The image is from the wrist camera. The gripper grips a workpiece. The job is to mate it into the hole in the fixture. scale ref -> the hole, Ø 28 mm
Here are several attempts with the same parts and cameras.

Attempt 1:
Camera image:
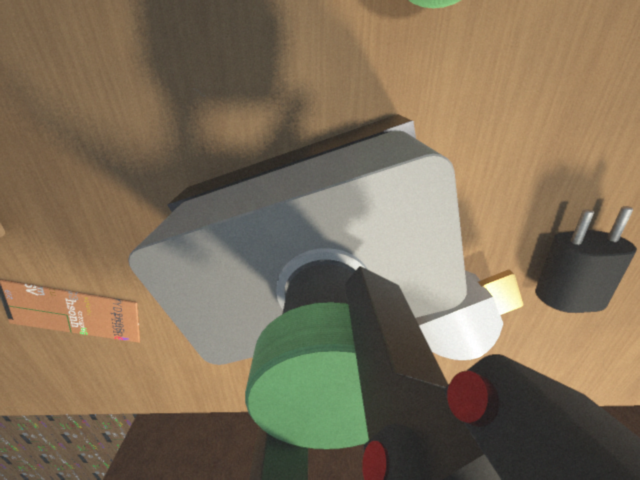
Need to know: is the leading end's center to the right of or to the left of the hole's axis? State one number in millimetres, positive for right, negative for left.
-0.1
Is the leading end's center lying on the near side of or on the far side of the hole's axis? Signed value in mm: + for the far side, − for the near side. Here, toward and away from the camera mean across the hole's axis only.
-0.1
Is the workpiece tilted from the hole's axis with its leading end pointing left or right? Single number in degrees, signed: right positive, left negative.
0.0
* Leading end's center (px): (324, 296)
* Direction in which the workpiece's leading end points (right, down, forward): [-0.02, -0.49, 0.87]

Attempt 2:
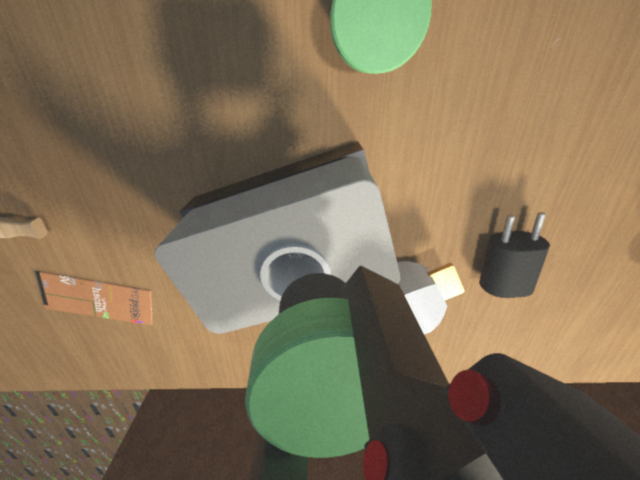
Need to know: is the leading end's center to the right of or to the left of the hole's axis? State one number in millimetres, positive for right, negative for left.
+9.3
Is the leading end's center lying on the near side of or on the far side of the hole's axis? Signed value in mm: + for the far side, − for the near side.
-14.5
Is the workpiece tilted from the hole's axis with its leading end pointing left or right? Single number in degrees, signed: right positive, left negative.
-4.2
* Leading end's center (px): (317, 306)
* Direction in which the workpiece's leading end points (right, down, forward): [-0.10, -0.36, 0.93]
